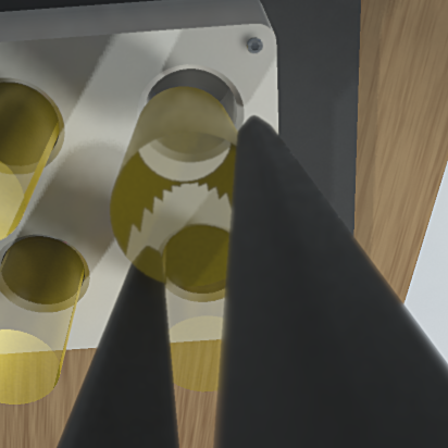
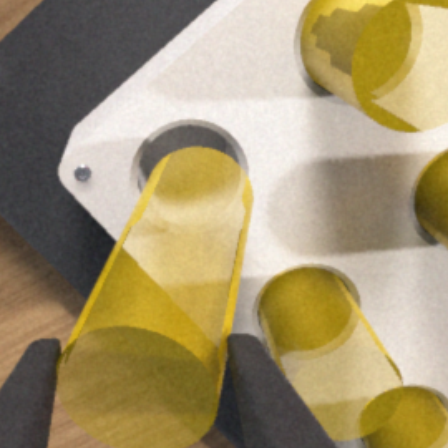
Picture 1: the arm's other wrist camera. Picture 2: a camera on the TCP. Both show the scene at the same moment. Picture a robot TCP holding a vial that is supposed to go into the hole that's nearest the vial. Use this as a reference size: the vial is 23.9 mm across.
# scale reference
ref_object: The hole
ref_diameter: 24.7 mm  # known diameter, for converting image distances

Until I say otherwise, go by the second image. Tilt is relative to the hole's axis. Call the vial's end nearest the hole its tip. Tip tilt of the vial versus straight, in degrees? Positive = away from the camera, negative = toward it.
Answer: -4°
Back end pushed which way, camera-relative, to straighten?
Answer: Toward the camera.
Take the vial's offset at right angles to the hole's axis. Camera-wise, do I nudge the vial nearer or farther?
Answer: nearer
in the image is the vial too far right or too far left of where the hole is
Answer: too far right
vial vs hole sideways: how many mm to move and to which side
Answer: 1.3 mm, left
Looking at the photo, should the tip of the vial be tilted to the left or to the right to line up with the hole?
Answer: To the left.
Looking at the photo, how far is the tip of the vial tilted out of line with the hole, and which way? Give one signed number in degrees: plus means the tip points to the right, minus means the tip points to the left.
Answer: 14°
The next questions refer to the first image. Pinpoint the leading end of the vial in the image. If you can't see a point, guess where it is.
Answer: (183, 133)
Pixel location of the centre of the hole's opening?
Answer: (190, 115)
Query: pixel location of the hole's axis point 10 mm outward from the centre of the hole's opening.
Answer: (190, 131)
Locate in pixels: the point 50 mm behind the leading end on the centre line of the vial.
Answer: (188, 183)
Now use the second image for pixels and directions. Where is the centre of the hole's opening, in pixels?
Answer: (189, 178)
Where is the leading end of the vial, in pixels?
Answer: (200, 195)
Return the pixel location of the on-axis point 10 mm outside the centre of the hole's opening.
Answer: (192, 191)
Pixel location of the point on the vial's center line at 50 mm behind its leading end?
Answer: (156, 327)
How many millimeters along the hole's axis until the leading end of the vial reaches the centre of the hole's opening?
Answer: 9.9 mm
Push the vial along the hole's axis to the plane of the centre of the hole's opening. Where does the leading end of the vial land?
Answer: (196, 182)
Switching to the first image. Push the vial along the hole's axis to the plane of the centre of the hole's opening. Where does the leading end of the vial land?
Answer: (184, 117)
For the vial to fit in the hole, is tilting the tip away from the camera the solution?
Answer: No
